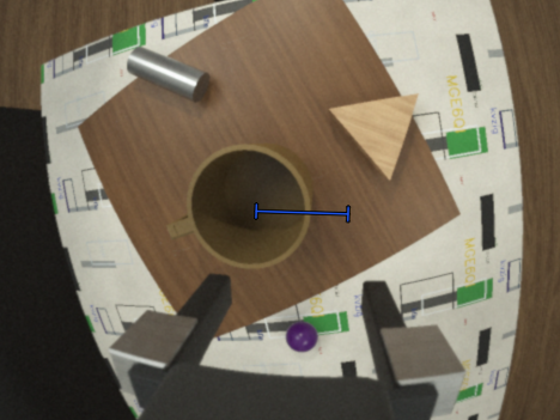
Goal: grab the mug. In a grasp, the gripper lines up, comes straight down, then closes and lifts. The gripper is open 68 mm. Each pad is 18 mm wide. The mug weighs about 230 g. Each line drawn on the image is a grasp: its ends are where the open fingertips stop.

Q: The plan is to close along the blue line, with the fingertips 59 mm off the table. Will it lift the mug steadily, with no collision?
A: Yes.
